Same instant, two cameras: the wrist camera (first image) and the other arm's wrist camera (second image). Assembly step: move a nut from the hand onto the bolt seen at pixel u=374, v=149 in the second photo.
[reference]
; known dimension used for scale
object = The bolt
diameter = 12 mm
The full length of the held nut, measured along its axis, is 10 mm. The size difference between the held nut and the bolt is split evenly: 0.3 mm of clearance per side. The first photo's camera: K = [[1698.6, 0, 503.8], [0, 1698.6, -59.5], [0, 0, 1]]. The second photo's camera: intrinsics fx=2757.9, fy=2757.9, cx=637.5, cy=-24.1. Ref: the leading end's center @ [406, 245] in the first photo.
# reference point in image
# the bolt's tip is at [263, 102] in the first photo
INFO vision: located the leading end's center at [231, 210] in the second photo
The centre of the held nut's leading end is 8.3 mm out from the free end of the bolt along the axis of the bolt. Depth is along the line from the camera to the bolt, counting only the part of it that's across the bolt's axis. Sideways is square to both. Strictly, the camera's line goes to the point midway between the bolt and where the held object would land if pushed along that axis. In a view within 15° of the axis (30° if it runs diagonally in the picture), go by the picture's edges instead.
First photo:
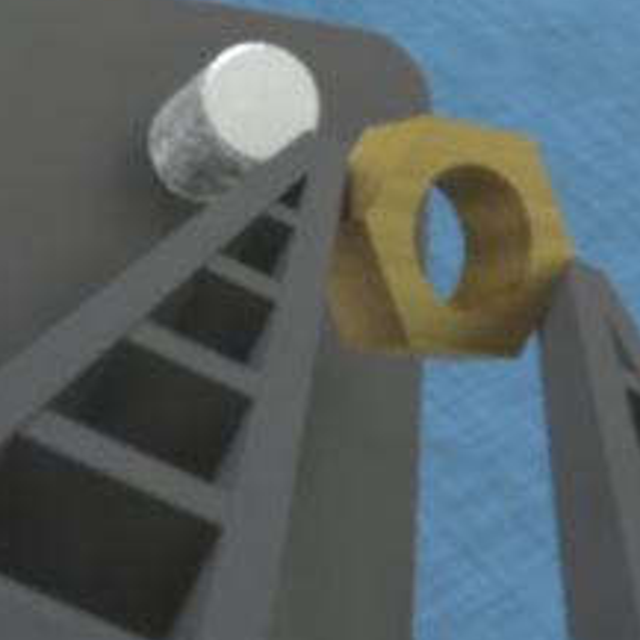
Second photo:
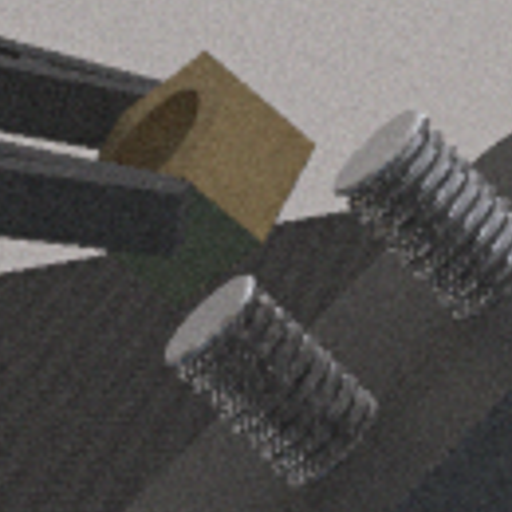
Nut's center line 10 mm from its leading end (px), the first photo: [472, 237]
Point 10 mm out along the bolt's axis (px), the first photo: [301, 74]
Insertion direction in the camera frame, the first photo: [-0.45, 0.33, 0.83]
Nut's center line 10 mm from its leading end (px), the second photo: [152, 145]
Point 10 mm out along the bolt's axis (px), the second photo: [304, 77]
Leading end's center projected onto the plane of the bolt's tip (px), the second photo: [293, 271]
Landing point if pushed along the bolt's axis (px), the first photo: [370, 261]
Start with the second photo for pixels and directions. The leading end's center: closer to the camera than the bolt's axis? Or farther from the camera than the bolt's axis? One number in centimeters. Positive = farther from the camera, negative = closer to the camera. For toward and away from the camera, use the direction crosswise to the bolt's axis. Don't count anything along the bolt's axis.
-1.19
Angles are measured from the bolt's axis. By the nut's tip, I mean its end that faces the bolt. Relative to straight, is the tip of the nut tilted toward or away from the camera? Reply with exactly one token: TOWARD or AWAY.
AWAY
